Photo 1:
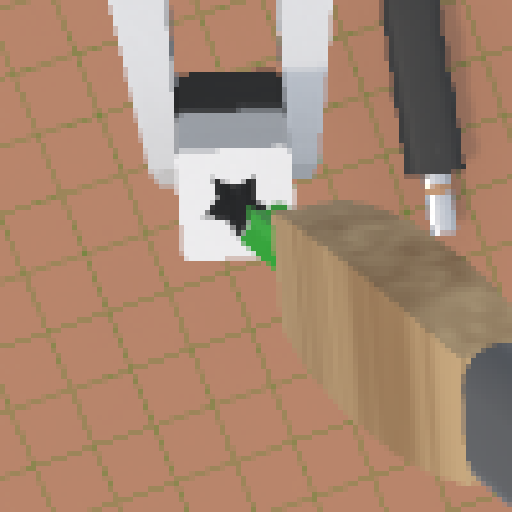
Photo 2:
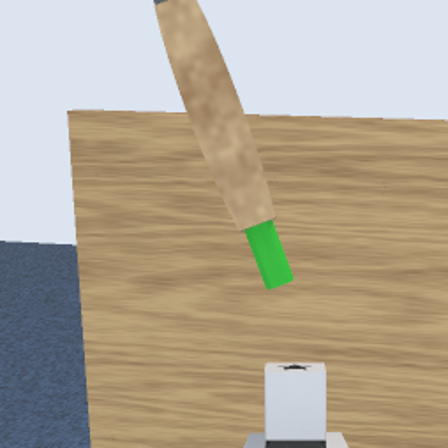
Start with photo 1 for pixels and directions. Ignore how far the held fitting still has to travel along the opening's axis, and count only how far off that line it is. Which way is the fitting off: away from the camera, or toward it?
toward

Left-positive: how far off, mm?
-2 mm

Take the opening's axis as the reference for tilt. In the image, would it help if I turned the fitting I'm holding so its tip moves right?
Yes
